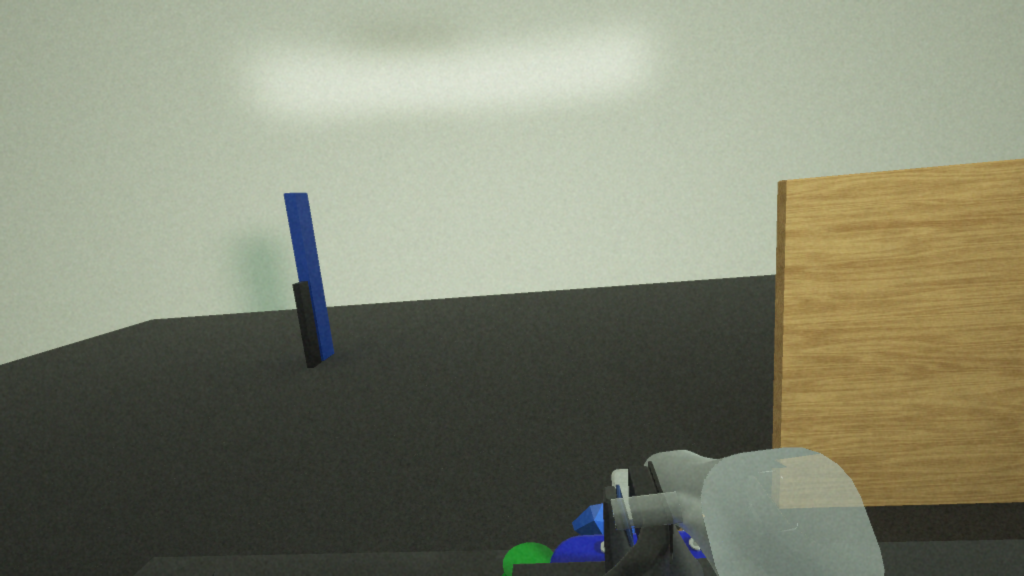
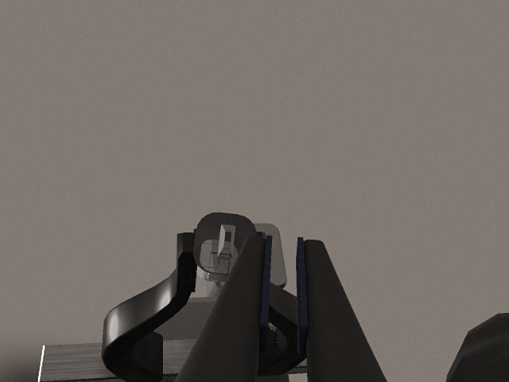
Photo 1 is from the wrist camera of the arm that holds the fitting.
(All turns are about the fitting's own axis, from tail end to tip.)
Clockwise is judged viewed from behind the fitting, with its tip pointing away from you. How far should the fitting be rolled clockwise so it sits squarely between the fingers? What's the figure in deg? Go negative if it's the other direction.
8
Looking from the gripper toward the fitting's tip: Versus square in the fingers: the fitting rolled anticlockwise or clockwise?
Anticlockwise
